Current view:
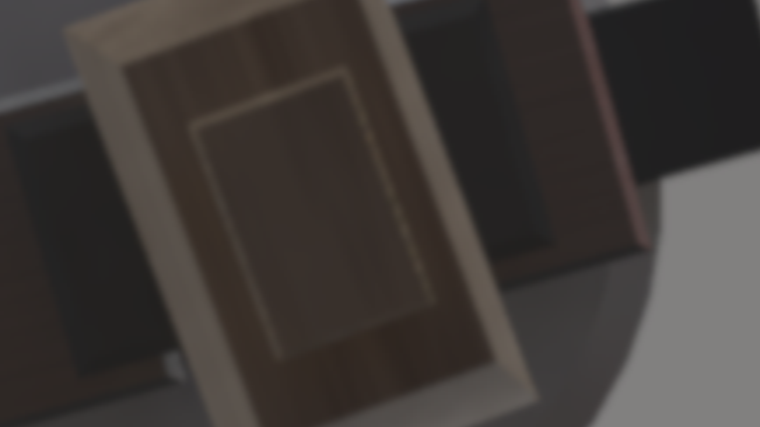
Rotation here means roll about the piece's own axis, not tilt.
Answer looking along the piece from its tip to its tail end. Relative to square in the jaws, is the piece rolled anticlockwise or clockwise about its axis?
Anticlockwise
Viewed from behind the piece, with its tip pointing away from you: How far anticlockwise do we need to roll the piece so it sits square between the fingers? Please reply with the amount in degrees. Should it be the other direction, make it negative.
5
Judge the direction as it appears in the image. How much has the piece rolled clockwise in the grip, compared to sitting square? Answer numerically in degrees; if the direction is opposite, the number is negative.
-5
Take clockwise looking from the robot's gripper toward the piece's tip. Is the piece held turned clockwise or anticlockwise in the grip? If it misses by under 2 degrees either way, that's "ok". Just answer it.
Clockwise
